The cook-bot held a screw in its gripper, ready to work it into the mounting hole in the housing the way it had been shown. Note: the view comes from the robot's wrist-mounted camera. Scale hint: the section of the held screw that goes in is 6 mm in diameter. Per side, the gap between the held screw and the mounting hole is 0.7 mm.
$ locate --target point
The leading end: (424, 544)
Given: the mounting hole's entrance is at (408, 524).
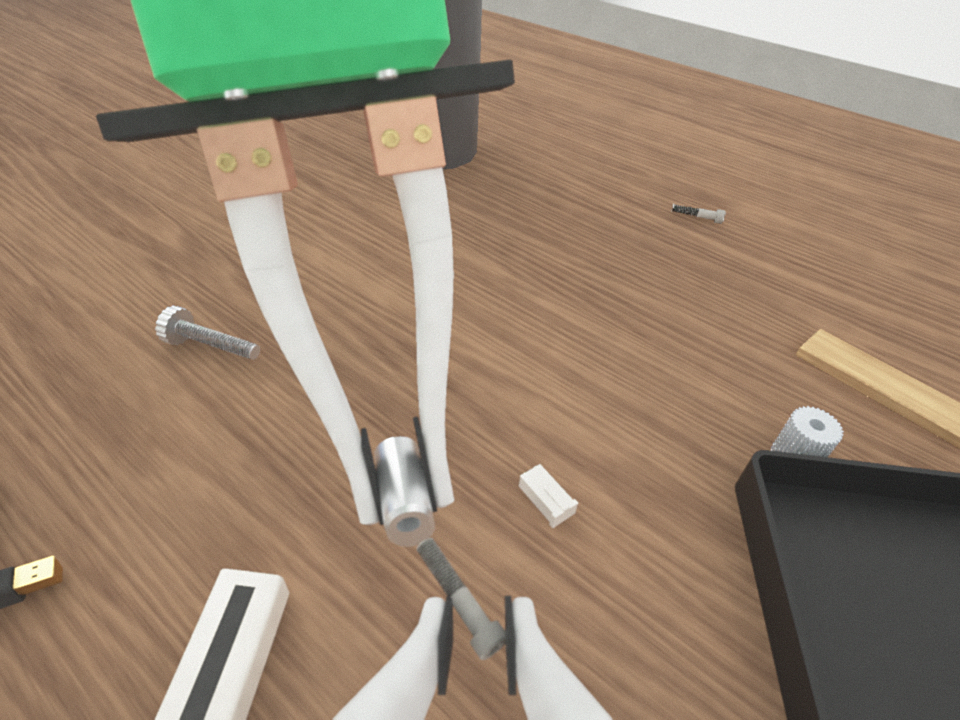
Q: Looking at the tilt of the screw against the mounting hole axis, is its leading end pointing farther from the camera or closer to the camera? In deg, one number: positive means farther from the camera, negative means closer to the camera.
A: -9

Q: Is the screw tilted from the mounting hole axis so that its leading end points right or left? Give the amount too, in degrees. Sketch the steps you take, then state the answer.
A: Leading end at (424, 544)
30 mm back along its center line: (484, 632)
If it were straight, that would be at (444, 645)
The difference has a component of 42.4 px right
At about 3.86 px/mm, that's 42.4 / 3.86 = 11.0 mm
Its tail end leans asin(11.0 / 30) = 22° that way, so its leading end points left
Answer: 22° left
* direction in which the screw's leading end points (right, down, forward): [-0.58, -0.62, 0.53]

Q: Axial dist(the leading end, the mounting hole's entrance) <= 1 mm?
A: no
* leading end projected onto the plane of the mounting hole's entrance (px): (420, 521)
